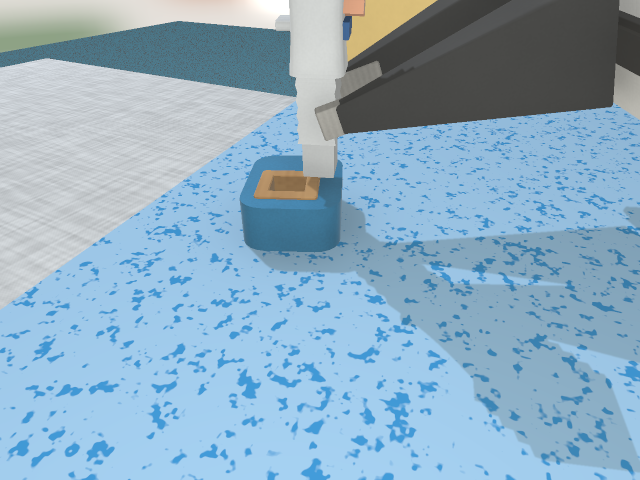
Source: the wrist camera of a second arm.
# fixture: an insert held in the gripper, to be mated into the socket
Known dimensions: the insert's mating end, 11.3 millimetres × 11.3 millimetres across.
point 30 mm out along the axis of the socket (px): (285, 101)
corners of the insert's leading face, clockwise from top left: (309, 162), (336, 163), (333, 178), (304, 176)
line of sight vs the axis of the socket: 65 deg
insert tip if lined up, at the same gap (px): (288, 175)
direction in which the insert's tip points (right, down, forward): [0.01, 0.79, 0.62]
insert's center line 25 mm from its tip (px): (319, 106)
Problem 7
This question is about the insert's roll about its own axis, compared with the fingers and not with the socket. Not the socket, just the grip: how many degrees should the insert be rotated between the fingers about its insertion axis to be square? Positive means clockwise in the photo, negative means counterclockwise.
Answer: -14°
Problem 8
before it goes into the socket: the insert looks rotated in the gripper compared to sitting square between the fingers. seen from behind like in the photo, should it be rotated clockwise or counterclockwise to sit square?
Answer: counterclockwise
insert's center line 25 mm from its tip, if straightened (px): (320, 103)
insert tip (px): (320, 170)
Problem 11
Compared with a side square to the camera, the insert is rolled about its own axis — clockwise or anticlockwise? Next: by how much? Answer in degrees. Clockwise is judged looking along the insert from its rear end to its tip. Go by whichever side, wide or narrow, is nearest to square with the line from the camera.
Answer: 9 deg clockwise
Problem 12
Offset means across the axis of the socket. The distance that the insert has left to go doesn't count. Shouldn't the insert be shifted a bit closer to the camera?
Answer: Yes
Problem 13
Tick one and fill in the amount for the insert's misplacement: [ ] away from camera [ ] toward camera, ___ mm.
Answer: Away from camera, 5 mm
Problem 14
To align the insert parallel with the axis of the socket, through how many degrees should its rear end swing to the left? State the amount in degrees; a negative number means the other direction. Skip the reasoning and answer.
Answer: -1
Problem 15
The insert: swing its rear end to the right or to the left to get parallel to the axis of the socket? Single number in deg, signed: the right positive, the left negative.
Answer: +1
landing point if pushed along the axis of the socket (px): (320, 176)
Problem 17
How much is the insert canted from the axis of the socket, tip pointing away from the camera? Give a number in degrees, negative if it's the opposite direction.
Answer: +6
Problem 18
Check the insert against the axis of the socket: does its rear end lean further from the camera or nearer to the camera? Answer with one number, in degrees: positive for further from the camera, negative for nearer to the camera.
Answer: -6
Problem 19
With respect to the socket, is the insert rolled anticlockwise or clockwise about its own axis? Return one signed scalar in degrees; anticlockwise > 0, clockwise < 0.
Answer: -5
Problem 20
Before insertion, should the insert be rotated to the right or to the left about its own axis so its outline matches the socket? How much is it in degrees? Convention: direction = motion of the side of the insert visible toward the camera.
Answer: 5 deg right
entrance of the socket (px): (288, 182)
